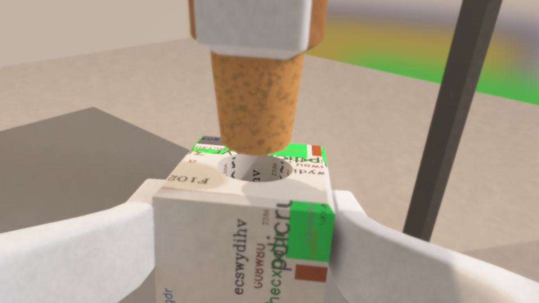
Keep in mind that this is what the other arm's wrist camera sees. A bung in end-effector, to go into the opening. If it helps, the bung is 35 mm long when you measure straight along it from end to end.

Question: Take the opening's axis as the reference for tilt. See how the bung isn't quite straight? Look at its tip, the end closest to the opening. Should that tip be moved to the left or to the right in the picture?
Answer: Left
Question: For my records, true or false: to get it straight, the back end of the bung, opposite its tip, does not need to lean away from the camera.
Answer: False
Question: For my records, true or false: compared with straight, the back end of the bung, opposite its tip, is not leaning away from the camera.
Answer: True
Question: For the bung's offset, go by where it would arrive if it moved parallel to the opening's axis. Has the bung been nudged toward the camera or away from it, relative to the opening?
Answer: Toward it
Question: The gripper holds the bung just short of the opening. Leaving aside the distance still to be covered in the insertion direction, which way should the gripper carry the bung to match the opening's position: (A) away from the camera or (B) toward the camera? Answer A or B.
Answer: A
